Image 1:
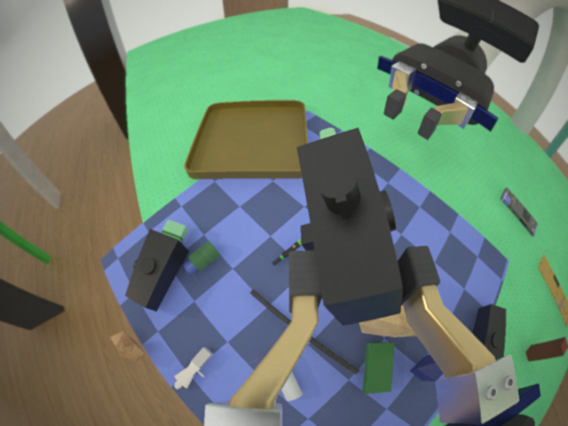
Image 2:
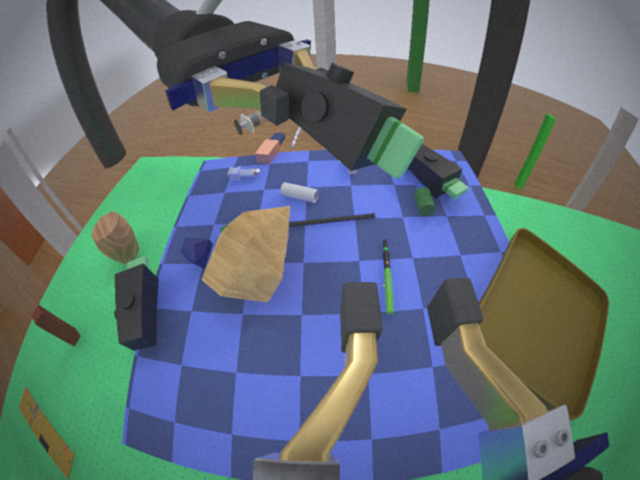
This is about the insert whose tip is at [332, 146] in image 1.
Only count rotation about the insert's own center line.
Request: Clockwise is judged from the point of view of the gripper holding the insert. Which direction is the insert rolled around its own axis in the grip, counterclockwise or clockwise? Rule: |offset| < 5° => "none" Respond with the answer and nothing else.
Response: counterclockwise
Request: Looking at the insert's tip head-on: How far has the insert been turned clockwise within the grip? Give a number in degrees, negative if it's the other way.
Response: 23
